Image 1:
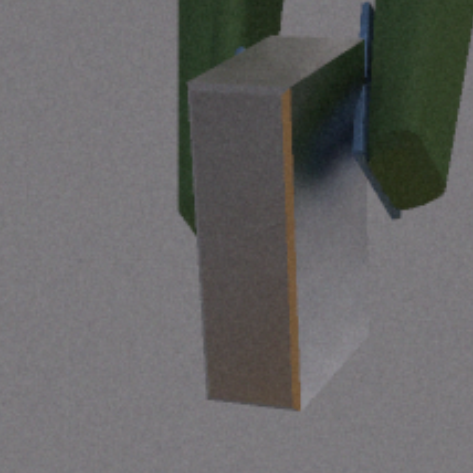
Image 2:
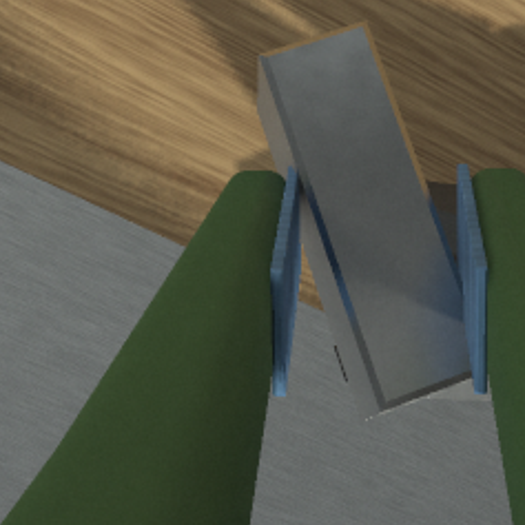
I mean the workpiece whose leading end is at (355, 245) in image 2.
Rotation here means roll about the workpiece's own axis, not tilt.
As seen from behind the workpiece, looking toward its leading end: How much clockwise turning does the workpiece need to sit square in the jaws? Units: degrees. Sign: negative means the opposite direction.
19
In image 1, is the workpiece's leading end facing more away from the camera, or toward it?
Toward
